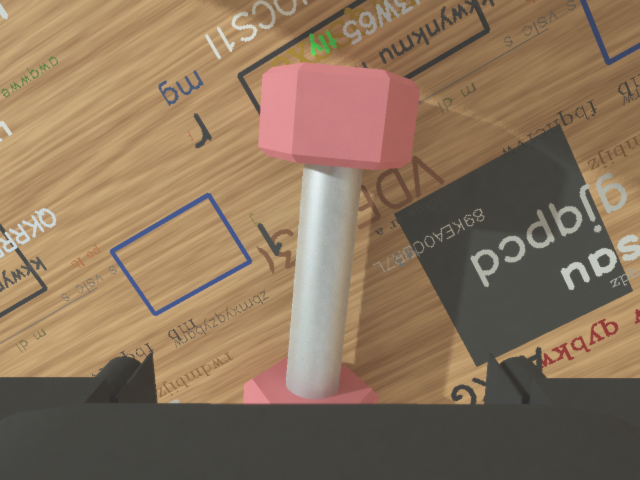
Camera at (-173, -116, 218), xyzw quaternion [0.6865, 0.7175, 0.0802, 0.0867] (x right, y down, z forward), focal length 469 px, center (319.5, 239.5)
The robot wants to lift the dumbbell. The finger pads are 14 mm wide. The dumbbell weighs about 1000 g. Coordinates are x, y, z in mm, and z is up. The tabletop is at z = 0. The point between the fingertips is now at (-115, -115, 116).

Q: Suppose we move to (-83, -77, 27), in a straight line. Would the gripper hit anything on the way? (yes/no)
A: yes

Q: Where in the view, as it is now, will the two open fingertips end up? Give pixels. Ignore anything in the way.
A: (315, 341) and (495, 341)

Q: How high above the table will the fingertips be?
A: 27 mm

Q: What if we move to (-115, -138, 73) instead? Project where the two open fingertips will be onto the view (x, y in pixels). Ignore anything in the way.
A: (132, 307) and (372, 307)
